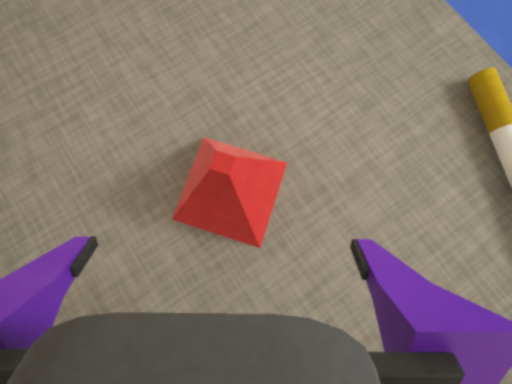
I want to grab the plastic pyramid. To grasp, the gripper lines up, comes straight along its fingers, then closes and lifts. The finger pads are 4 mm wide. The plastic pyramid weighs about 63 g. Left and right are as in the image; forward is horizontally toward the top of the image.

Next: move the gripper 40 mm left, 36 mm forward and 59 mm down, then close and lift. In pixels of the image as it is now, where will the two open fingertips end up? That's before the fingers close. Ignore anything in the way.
(83, 186) and (245, 188)

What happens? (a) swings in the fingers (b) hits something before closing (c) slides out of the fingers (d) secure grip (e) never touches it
b

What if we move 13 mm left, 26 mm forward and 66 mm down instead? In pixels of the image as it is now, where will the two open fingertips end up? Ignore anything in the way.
(134, 205) and (292, 207)

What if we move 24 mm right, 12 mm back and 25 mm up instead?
(136, 276) and (465, 279)

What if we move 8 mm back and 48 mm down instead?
(141, 264) and (323, 266)

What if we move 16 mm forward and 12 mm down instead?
(115, 204) and (339, 206)
